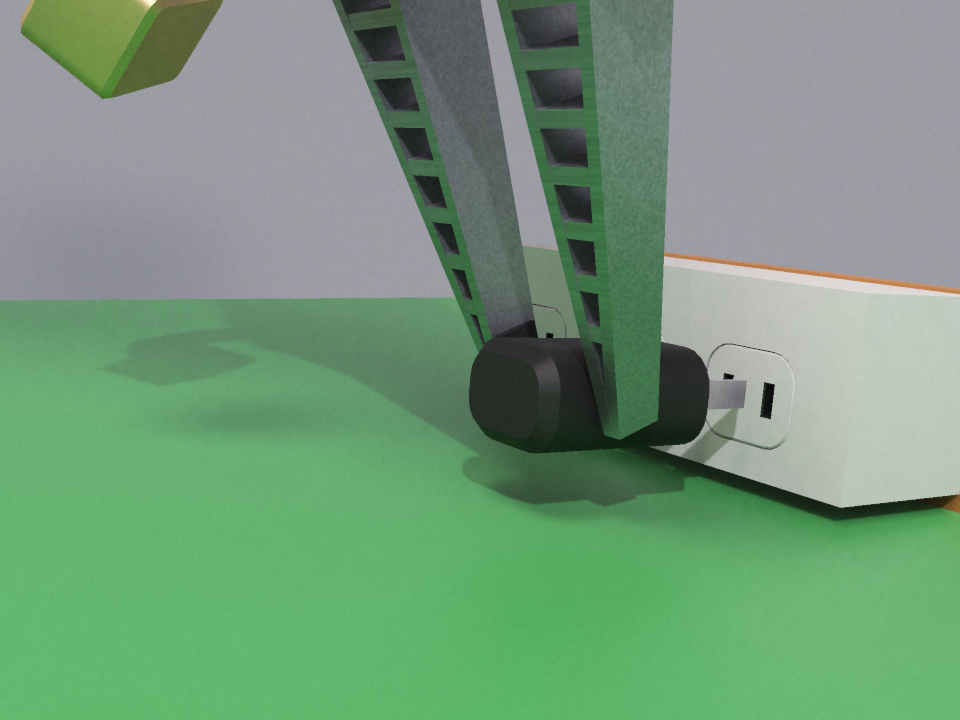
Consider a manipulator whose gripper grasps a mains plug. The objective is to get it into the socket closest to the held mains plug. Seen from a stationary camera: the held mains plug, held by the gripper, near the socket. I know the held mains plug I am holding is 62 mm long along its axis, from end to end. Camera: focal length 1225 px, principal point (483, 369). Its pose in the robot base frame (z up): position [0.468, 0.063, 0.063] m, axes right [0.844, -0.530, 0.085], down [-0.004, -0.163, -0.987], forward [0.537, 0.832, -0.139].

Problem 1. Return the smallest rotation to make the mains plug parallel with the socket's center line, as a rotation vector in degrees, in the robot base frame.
[0, 0, 0]

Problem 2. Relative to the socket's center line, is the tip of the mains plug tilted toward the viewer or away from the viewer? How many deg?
0°

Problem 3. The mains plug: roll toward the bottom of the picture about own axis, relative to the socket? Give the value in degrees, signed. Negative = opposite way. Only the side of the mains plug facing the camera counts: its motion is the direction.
0

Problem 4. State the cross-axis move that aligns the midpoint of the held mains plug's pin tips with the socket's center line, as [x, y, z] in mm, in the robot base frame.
[0.0, -1.2, -1.5]

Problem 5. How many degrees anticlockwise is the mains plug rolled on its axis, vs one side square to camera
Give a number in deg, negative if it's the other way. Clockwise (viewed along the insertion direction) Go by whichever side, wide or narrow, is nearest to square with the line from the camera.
-11

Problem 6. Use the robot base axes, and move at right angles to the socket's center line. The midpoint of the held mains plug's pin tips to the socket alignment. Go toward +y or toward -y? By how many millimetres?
-y, 1.2 mm

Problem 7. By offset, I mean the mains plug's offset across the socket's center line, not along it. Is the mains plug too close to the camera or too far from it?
Too far

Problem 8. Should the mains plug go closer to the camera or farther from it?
Closer
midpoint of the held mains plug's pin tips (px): (723, 388)
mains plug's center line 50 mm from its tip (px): (550, 393)
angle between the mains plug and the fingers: 69°

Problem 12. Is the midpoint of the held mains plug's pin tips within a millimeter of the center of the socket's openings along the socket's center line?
no
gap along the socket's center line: 6.6 mm
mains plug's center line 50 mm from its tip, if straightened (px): (550, 393)
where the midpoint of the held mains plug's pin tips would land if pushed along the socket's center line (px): (743, 388)
